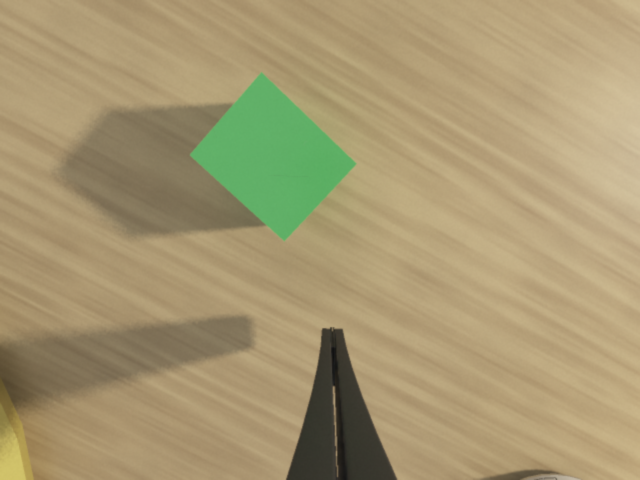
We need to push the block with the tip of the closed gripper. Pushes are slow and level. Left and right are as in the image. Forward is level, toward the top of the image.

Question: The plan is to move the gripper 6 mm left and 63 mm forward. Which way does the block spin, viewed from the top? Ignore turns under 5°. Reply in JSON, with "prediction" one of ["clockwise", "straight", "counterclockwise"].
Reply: {"prediction": "counterclockwise"}

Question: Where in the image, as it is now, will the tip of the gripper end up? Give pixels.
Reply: (313, 166)

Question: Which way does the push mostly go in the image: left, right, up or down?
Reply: up

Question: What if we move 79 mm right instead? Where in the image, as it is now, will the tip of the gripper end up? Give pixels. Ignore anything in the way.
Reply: (554, 345)
